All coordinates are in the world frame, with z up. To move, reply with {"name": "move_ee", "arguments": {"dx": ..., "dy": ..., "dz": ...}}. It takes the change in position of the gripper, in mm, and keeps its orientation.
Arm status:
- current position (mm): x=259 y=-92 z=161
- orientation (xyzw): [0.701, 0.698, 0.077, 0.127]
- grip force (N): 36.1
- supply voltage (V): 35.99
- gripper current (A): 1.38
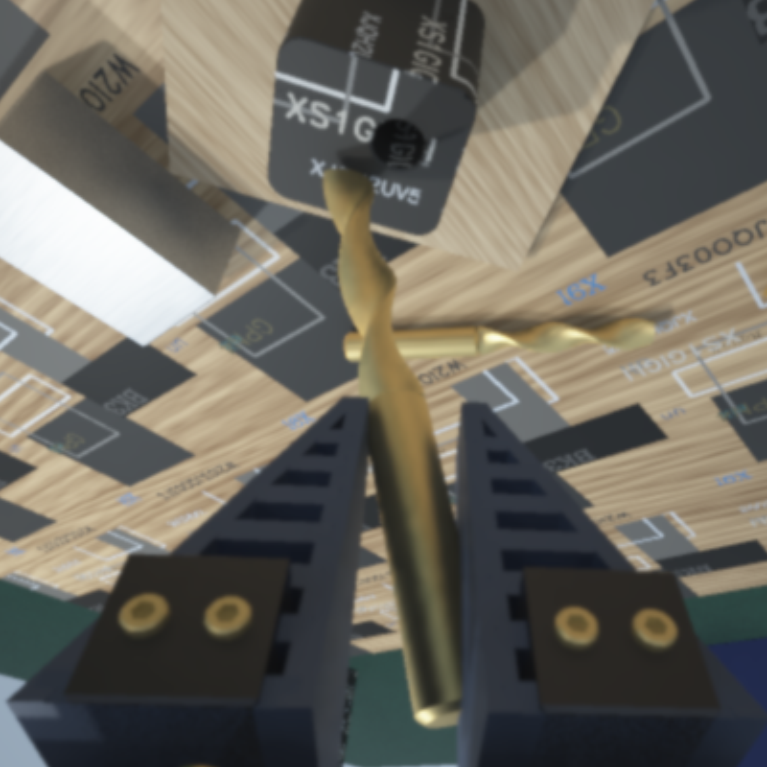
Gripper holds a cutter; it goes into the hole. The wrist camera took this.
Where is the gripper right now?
x=259 y=-92 z=161
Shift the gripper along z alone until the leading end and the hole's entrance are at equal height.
{"name": "move_ee", "arguments": {"dx": 0, "dy": 0, "dz": -2}}
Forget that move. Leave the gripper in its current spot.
{"name": "move_ee", "arguments": {"dx": 0, "dy": 0, "dz": 0}}
